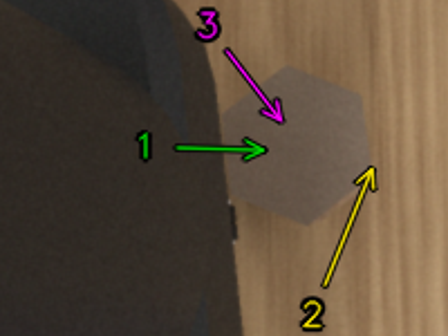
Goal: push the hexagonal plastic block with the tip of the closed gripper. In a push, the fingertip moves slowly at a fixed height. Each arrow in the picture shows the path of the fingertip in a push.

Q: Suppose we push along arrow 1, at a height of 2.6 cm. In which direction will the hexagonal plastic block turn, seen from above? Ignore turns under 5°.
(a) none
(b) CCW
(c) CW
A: a
